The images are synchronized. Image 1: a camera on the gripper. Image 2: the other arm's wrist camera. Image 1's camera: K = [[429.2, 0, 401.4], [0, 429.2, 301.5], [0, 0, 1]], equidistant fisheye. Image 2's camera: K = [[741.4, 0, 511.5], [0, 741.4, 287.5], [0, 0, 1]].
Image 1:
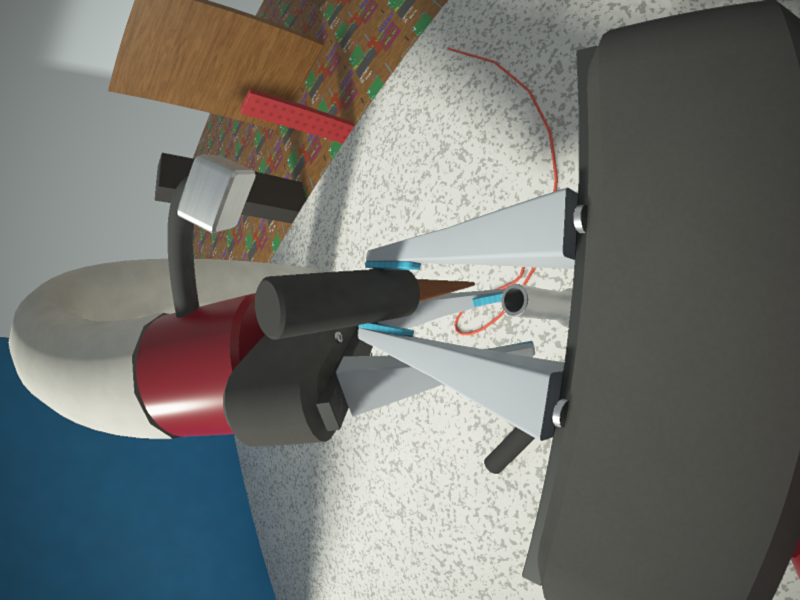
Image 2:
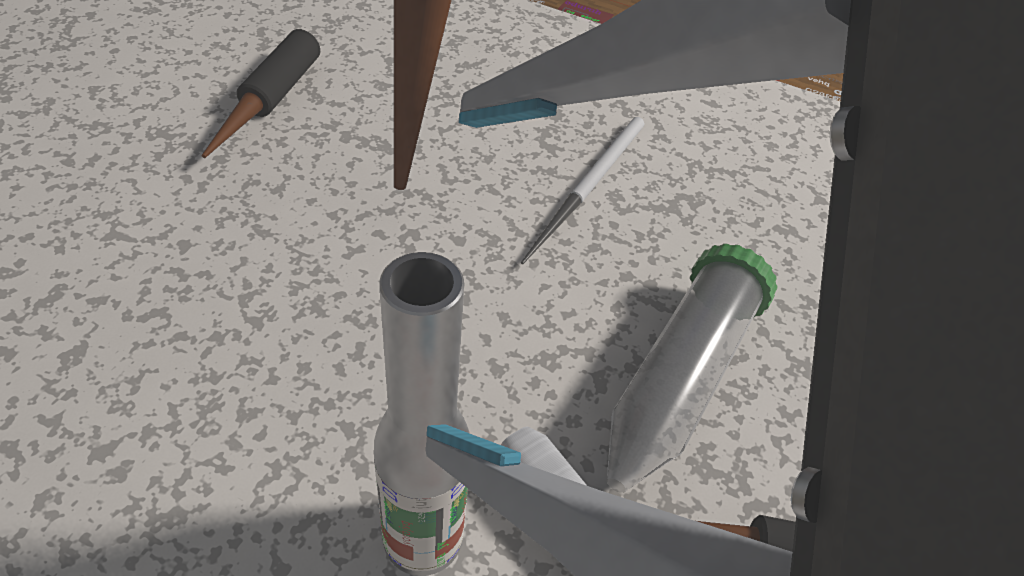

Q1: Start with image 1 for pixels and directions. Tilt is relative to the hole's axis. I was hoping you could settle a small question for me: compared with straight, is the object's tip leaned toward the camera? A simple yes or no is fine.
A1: No
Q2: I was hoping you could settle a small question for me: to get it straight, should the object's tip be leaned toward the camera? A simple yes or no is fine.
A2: Yes
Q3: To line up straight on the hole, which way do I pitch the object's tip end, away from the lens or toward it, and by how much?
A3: Toward the lens, 6°
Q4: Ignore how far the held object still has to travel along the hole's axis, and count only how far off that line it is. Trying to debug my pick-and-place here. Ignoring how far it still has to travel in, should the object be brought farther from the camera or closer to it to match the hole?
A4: Closer
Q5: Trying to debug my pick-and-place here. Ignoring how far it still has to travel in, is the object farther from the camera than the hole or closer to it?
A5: Farther
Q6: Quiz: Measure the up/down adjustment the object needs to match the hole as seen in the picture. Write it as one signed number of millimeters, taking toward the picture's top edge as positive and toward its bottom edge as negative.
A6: -4.4 mm
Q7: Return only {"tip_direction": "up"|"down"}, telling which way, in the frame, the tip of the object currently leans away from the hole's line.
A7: {"tip_direction": "up"}
